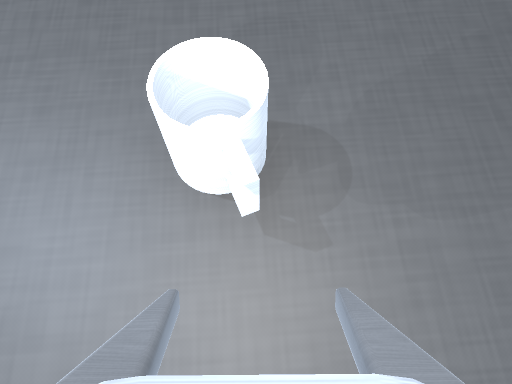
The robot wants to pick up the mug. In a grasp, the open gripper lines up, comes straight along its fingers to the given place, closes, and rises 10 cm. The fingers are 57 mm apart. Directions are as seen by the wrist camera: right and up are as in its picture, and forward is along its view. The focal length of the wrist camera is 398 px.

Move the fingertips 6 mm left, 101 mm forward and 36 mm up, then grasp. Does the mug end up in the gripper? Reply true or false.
true

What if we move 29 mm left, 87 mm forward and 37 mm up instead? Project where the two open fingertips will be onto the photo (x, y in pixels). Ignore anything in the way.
[159, 196] and [256, 195]

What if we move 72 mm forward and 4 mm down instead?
[204, 271] and [309, 271]

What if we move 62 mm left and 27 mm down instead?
[10, 373] and [166, 372]

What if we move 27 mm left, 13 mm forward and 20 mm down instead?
[116, 341] and [260, 340]

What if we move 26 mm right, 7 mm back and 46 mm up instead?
[251, 173] and [414, 172]

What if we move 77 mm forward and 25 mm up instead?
[206, 218] and [308, 217]

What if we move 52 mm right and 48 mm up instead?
[320, 169] and [476, 167]

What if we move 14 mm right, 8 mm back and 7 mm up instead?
[214, 284] and [379, 283]
